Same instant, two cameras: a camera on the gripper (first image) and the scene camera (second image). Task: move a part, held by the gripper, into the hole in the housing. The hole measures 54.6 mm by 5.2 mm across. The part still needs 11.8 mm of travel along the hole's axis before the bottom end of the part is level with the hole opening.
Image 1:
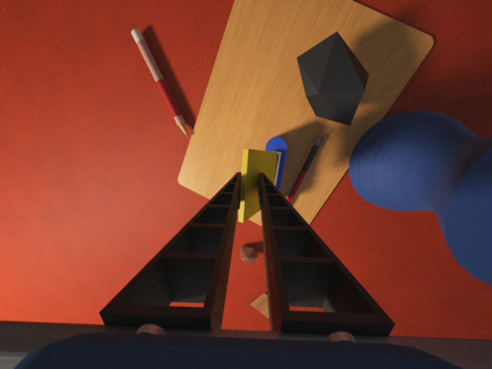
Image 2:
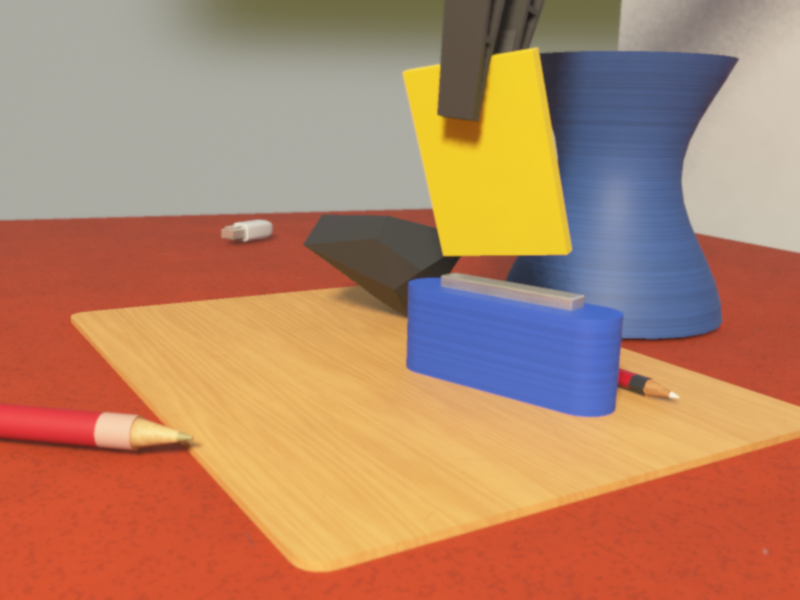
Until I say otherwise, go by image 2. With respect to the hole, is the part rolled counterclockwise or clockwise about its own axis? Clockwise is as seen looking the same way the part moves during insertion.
Counterclockwise

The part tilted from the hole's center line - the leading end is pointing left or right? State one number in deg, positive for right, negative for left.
+13.3

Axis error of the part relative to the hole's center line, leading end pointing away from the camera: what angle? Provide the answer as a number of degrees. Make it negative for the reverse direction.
+9.5

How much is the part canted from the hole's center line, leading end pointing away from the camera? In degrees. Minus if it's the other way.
+9.5

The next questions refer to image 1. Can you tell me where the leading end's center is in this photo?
[272, 177]

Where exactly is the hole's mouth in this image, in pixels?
[273, 177]

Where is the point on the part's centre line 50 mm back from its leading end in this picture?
[255, 182]

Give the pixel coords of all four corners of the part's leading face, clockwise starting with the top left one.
[273, 152], [277, 152], [272, 201], [268, 200]

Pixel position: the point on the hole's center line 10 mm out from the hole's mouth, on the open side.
[272, 179]

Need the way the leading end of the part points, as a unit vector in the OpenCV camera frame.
[0.42, -0.13, 0.90]

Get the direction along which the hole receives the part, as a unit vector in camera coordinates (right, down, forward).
[0.18, -0.29, 0.94]

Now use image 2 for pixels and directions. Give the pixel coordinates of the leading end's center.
[505, 253]

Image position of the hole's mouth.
[509, 284]

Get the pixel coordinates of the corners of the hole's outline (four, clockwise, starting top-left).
[448, 275], [456, 273], [576, 295], [569, 297]

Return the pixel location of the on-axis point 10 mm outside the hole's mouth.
[511, 259]

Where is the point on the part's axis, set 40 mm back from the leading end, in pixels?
[484, 151]

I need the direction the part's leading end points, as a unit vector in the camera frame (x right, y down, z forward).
[0.23, 0.91, 0.34]

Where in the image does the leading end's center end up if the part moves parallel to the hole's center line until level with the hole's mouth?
[503, 283]

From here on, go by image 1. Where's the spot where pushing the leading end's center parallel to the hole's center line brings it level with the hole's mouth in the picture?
[273, 174]

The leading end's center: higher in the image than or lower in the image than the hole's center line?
Higher

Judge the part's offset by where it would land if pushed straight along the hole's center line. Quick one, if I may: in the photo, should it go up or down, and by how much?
Down, 3 mm

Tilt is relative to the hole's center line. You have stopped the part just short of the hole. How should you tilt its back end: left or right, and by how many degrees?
Right, 14.3°

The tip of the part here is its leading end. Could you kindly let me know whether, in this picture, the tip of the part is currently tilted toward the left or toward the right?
The tip is tilted toward the right.
